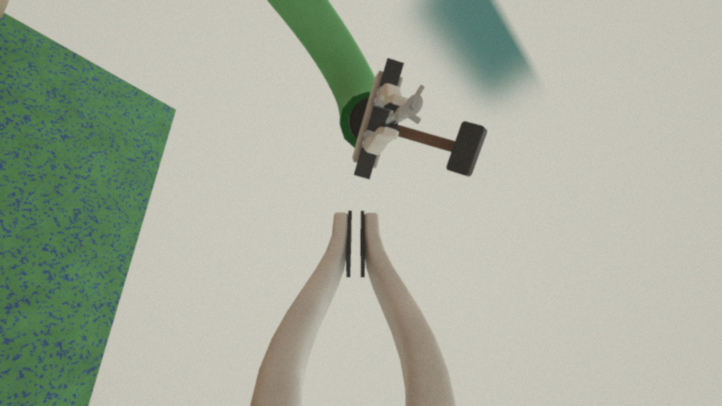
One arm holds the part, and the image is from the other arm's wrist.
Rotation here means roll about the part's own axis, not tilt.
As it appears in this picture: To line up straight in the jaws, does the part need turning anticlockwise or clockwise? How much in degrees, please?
16° anticlockwise

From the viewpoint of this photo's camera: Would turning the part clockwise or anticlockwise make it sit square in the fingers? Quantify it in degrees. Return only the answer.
16° anticlockwise

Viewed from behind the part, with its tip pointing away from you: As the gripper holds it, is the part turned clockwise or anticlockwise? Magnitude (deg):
16° anticlockwise
